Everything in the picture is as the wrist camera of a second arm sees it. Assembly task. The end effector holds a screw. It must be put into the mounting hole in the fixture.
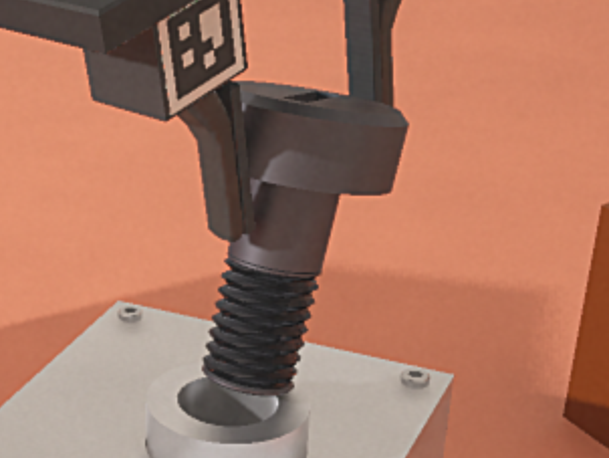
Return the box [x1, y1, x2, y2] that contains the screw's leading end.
[203, 364, 288, 396]
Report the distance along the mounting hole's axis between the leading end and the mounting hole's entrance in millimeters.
2.1 mm
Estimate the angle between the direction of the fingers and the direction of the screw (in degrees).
27°
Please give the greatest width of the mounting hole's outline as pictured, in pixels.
101 px
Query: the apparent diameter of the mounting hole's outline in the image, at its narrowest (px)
51 px
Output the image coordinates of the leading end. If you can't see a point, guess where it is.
(246, 380)
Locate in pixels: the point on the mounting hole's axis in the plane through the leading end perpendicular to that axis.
(227, 389)
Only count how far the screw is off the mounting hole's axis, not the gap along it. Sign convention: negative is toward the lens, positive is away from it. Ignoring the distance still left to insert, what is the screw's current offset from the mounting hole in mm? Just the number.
3.5
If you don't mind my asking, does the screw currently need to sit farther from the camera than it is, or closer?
closer
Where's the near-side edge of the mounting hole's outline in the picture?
(225, 426)
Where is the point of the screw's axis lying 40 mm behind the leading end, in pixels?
(299, 151)
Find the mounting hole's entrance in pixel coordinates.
(227, 400)
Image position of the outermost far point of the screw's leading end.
(245, 367)
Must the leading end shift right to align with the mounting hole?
no
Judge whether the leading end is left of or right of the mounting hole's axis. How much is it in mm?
right, 3.0 mm
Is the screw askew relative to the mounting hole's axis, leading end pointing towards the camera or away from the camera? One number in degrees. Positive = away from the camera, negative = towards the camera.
-12
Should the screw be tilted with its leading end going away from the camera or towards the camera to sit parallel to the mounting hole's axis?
away
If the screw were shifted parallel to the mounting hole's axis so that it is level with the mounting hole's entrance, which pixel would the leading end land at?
(245, 390)
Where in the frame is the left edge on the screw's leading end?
(203, 371)
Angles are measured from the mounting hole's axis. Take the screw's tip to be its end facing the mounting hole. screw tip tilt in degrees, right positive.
-10
